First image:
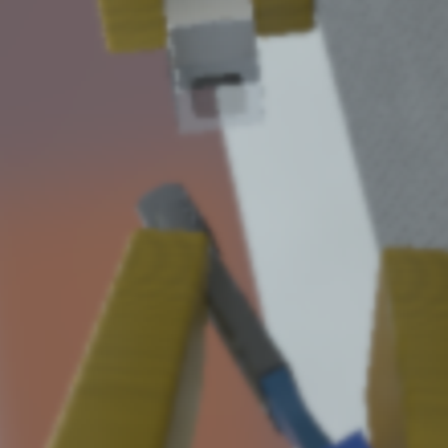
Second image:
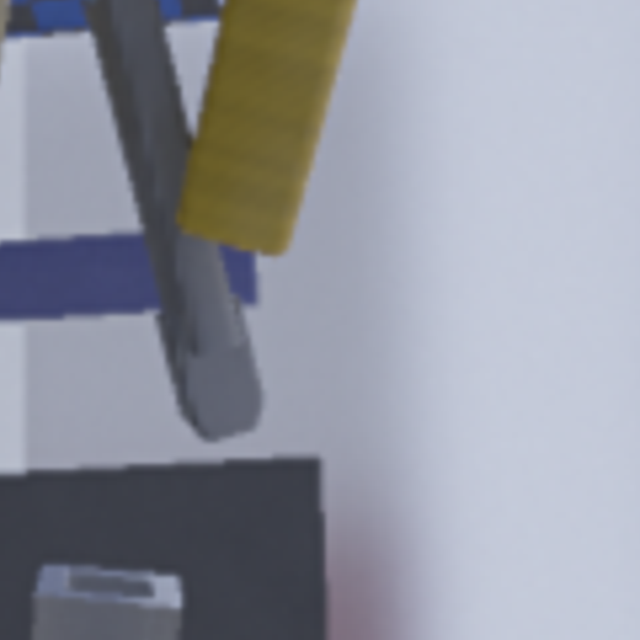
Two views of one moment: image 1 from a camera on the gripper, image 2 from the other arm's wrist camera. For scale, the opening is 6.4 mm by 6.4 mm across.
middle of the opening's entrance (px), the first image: (218, 96)
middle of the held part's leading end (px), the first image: (159, 200)
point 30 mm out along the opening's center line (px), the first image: (236, 292)
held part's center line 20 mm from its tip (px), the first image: (232, 318)
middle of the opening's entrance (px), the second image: (109, 584)
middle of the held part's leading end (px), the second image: (228, 433)
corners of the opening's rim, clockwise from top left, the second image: (67, 571), (152, 579), (154, 598), (64, 590)
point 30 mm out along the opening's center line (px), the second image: (150, 158)
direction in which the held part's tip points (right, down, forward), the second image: [0.26, 0.92, 0.28]
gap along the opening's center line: 11 mm
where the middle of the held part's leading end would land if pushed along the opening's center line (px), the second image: (211, 581)
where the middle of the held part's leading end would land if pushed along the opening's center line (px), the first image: (156, 132)
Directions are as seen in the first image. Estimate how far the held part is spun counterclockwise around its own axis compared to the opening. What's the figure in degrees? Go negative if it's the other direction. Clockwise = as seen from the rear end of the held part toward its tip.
8.9
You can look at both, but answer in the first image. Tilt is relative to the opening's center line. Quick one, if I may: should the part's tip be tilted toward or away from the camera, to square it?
Toward
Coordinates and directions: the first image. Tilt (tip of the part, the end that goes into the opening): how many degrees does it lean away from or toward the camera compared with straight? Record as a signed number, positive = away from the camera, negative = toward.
3.6°
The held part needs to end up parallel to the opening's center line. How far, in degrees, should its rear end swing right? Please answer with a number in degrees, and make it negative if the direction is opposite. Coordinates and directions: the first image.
-20.6
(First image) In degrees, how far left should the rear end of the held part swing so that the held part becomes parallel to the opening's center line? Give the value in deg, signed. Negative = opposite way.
20.6
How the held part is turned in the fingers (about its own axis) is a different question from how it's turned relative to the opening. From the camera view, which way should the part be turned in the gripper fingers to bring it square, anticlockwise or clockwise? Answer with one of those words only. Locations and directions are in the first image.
clockwise
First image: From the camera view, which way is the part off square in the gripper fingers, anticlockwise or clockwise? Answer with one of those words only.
anticlockwise
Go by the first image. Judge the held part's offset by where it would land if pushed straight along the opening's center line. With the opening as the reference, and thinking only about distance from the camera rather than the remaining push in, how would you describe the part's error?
Further from the camera than the target
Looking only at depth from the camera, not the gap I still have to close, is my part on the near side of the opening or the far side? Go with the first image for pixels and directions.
It's on the far side.
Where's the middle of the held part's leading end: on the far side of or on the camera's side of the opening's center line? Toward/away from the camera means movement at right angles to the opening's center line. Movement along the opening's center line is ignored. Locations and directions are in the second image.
far side
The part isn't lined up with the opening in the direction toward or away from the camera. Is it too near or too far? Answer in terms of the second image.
Too far
